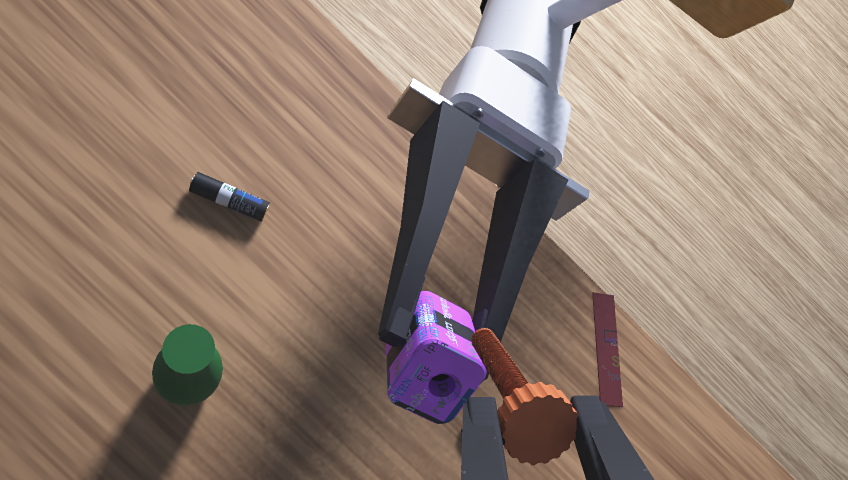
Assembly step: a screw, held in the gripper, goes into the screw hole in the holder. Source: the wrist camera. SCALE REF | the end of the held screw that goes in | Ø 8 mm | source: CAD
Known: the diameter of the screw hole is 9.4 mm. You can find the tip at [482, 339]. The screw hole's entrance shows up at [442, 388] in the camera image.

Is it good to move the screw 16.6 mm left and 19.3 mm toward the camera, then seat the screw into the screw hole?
No. That move goes the wrong way. Swing the screw's rear end 7.3° left and 3.4° away from the camera, pivoting on its tip. Shift the screw 16.6 mm left and 19.3 mm away from the camera. Then push it straight in.
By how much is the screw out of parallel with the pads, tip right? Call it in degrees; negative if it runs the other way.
-10.7
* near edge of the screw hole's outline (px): [439, 377]
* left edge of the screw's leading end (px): [471, 342]
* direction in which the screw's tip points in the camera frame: [-0.19, -0.29, 0.94]
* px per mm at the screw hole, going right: 3.0
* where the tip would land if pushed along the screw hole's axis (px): [479, 329]
